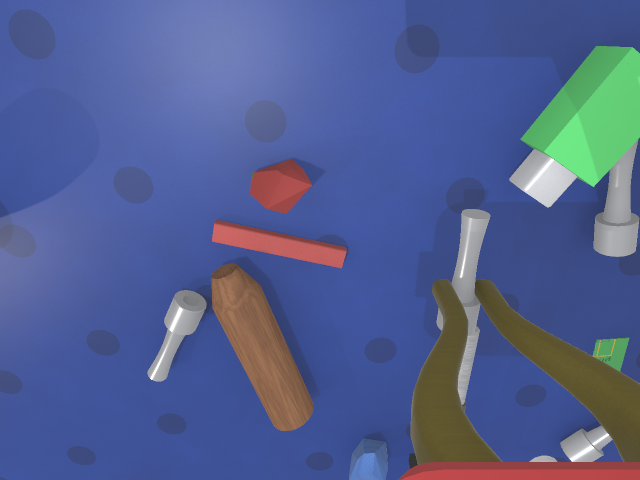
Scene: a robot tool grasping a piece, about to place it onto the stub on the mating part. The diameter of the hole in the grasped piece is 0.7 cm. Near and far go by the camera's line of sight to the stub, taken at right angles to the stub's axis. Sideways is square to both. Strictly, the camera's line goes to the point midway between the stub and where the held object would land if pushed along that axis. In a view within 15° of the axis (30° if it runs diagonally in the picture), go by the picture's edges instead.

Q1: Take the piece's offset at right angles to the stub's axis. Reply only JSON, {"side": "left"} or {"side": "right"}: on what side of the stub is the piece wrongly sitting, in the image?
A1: {"side": "left"}
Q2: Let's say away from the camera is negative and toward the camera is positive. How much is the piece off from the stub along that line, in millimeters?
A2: +3.1 mm
